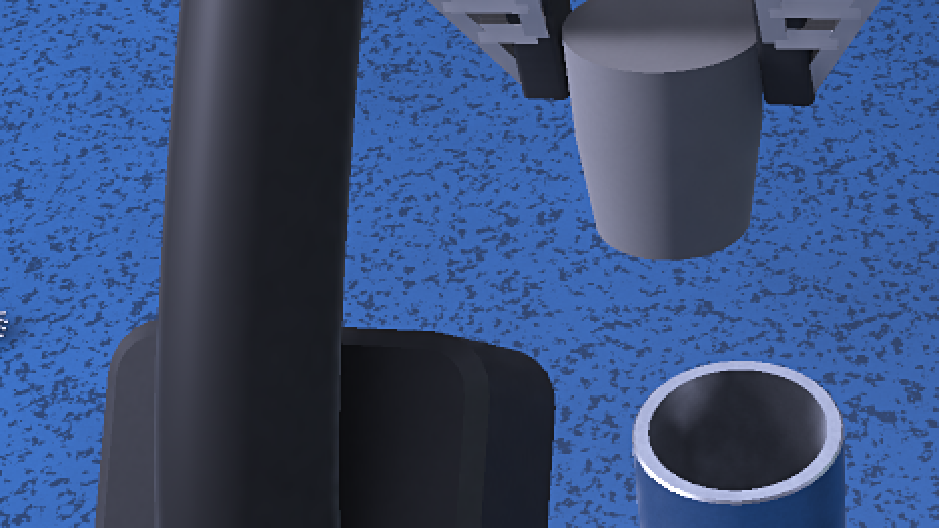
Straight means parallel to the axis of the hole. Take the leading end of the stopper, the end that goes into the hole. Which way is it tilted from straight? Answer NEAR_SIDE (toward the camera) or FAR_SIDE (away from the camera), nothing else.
NEAR_SIDE
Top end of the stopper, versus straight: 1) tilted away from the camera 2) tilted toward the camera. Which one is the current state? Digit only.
1
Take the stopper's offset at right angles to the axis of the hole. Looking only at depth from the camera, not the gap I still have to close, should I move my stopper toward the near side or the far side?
Toward the near side.
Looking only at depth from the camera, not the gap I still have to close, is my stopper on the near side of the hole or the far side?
It's on the far side.
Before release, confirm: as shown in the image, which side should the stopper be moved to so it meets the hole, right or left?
Right
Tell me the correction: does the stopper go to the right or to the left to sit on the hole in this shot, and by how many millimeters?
To the right, 7.4 millimeters
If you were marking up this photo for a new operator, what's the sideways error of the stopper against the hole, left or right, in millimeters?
Left, 7.4 mm
